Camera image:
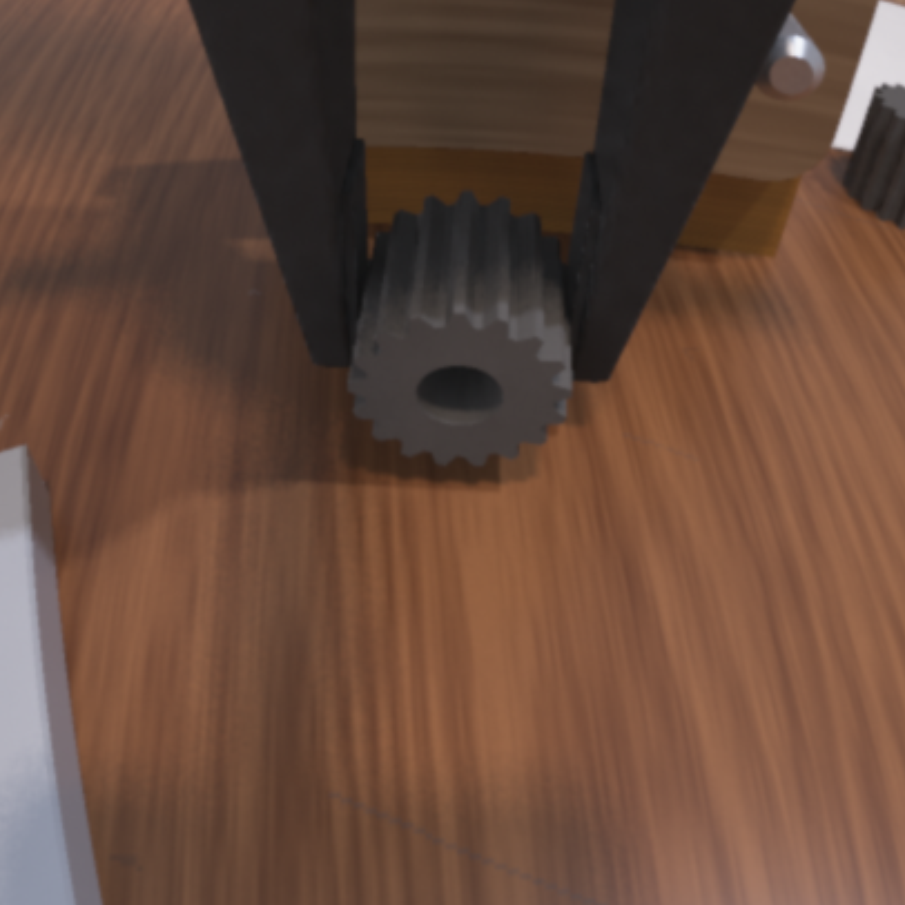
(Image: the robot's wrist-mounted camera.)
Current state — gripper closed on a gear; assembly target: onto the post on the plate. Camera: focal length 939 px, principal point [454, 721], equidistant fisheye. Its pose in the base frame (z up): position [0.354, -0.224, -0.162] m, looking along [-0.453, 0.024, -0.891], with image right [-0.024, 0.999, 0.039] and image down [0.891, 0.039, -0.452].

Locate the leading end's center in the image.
[467, 269]
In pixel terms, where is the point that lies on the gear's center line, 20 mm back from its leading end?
[460, 380]
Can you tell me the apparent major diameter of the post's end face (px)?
44 px
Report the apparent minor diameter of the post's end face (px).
39 px
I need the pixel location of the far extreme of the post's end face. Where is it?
[793, 94]
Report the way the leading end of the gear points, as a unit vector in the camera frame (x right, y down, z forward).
[0.05, -0.91, 0.40]
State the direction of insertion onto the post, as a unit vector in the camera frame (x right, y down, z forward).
[0.02, -0.89, 0.45]
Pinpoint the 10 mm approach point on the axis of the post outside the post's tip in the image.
[815, 113]
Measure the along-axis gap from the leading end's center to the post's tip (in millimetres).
3 mm
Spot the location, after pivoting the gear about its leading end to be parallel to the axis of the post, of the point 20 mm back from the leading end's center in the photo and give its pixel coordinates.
[464, 374]
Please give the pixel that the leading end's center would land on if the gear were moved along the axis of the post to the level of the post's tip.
[467, 257]
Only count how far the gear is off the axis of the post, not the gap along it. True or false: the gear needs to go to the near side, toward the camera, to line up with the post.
True
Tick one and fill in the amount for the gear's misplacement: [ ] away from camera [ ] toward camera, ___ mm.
Away from camera, 18 mm
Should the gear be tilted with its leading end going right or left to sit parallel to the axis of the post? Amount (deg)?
left, 2°
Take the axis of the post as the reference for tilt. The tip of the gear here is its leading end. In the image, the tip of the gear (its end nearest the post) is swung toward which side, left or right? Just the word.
right
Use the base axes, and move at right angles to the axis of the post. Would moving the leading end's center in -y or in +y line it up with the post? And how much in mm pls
+y, 34 mm
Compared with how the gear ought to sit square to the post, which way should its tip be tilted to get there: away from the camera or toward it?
Away from the camera
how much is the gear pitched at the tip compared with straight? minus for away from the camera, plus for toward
+3°
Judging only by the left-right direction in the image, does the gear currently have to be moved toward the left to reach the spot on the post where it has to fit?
No
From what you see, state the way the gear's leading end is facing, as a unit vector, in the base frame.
[-1.00, 0.02, 0.05]
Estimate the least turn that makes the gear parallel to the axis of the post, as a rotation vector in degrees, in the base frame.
[0, -3, 1]
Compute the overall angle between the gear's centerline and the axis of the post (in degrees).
3°
